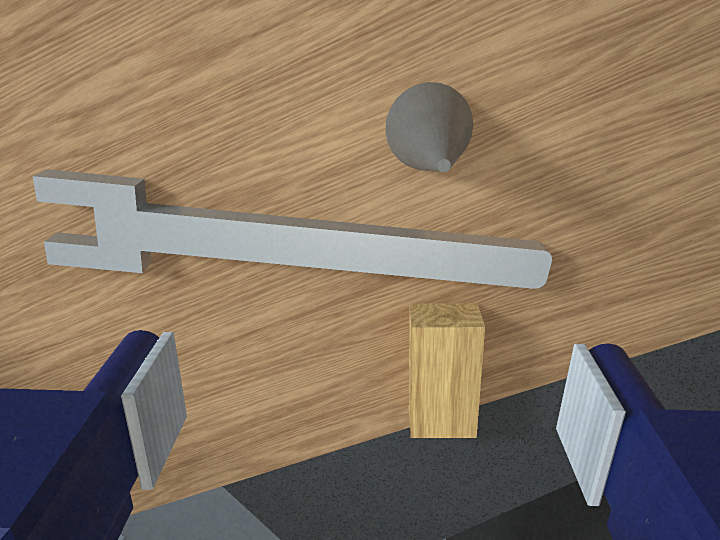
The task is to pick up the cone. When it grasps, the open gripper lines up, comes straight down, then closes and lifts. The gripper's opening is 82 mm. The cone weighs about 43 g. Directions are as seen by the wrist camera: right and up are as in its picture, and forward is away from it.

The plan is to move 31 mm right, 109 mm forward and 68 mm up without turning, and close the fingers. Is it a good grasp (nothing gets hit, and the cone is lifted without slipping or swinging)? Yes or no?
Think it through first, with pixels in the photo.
Open fingertips: (340, 161) and (539, 165)
Their height above the table: 70 mm
Way in: clear.
The fingers overlap it by 5 mm from their tips.
Width at the pads: 7 mm
Once gripped, the pads press on it about 15° from head-on.
Weight: about 43 g
Center of mass: (432, 136), 0 mm horizontally from the middle of where it's gripped
The pads can hold that.
Answer: Yes

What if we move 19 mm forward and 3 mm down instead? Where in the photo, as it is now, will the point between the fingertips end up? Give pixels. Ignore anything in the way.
(369, 376)

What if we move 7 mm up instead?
(371, 350)

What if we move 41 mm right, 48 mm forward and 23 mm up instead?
(505, 273)
